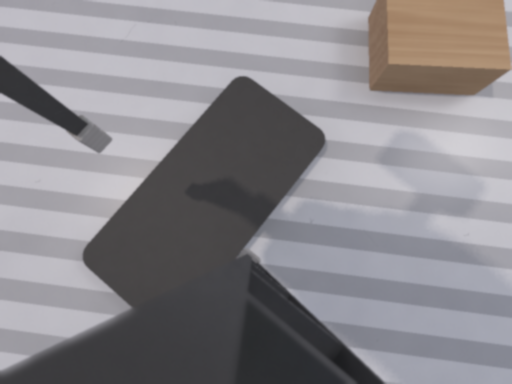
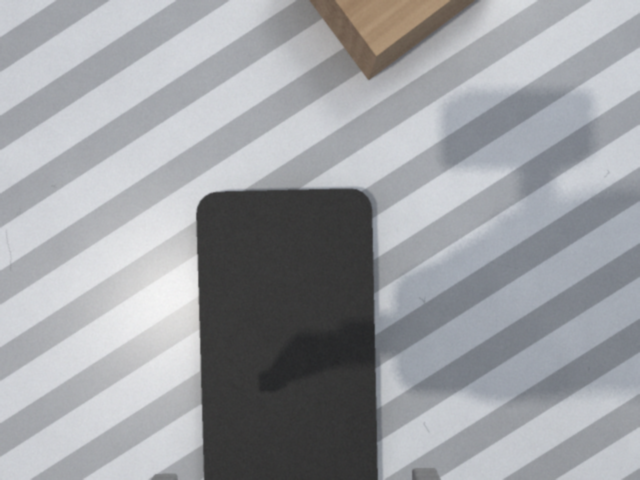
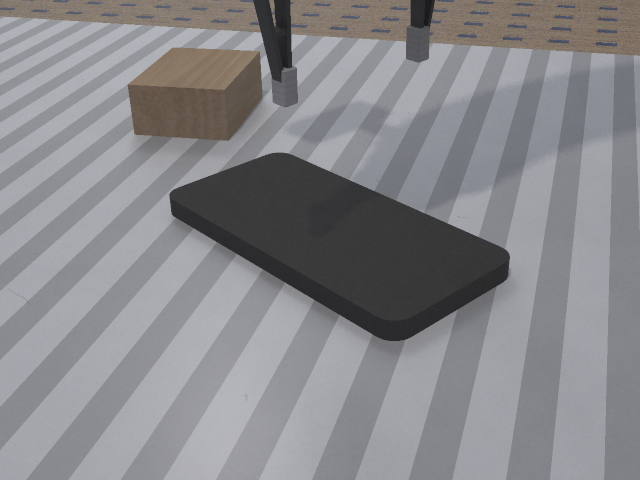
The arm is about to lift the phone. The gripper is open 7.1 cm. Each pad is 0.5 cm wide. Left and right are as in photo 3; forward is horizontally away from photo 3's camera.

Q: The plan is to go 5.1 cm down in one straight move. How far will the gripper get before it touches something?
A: All the way
